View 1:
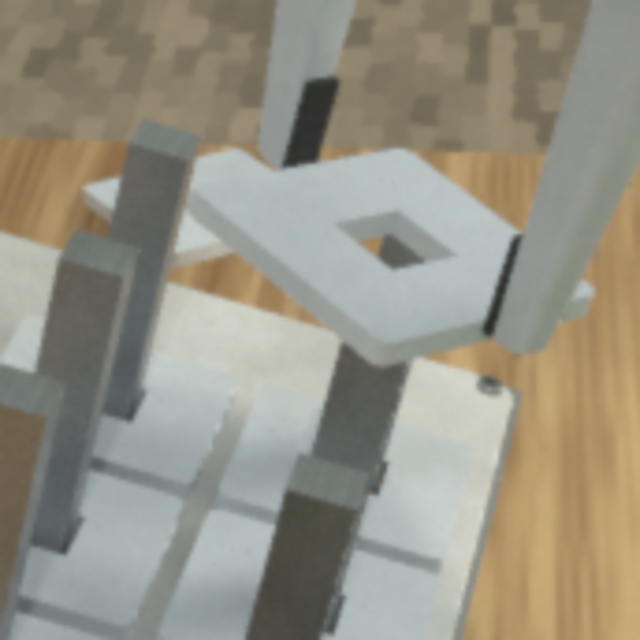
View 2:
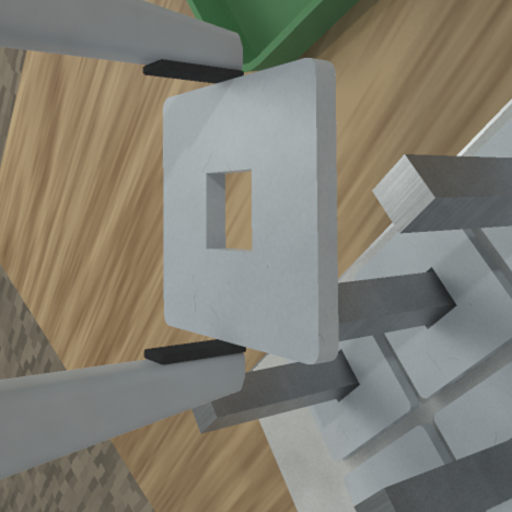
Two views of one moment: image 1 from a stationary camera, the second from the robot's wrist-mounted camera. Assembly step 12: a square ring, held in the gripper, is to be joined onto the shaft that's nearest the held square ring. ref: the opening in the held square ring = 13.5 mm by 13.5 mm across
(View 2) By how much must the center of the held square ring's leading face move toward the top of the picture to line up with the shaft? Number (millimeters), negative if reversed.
2.4
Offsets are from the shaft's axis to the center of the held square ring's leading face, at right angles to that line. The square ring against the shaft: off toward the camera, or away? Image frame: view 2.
away
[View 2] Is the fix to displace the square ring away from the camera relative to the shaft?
No
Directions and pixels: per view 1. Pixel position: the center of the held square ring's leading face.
[388, 263]
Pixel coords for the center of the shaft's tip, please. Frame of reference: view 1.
[327, 481]
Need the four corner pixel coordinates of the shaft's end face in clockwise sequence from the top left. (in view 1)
[299, 452], [369, 473], [357, 510], [285, 489]
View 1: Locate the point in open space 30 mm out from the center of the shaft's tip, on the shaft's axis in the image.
[374, 315]
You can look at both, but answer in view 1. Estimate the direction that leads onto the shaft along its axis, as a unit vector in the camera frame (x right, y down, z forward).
[-0.24, 0.83, 0.50]
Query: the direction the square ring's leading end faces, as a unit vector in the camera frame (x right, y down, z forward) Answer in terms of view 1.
[-0.26, 0.82, 0.51]
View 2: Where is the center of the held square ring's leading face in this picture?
[247, 210]
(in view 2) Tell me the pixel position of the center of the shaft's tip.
[402, 194]
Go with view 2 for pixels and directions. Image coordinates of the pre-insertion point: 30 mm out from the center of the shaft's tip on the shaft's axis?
[288, 196]
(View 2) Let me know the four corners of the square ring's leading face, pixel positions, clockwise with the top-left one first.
[181, 101], [336, 58], [340, 363], [182, 322]
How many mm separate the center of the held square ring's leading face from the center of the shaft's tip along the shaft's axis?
37.1 mm
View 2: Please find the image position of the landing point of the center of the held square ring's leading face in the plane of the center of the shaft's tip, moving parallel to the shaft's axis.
[392, 205]
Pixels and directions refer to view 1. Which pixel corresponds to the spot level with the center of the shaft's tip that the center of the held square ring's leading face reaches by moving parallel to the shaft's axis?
[330, 469]
